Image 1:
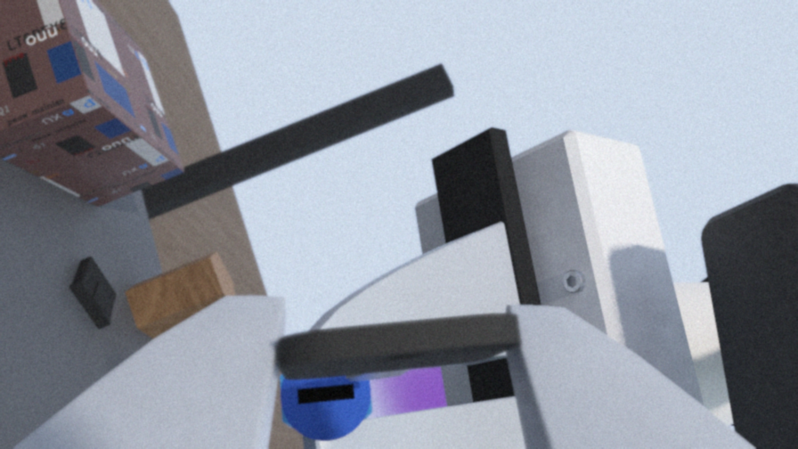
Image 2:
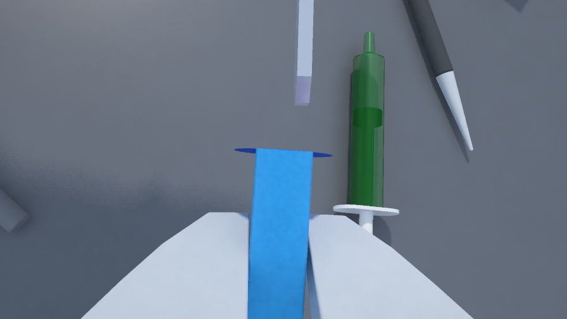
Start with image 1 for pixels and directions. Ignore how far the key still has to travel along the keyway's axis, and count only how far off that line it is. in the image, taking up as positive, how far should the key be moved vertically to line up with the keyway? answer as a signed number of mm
-2.6 mm
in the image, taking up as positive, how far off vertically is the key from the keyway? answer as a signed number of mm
+2.6 mm
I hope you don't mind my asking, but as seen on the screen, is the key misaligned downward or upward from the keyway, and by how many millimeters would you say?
Upward, 2.6 mm
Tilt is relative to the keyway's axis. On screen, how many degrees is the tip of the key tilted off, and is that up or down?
1.9°, up
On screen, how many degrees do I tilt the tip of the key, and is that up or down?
1.9°, down
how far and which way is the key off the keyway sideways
6.8 mm right
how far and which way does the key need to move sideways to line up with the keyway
6.8 mm left
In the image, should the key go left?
Yes
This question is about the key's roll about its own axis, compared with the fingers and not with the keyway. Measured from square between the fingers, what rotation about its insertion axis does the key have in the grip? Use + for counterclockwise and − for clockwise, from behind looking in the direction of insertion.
7.6°
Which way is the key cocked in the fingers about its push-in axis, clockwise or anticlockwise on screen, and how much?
anticlockwise, 7.6°
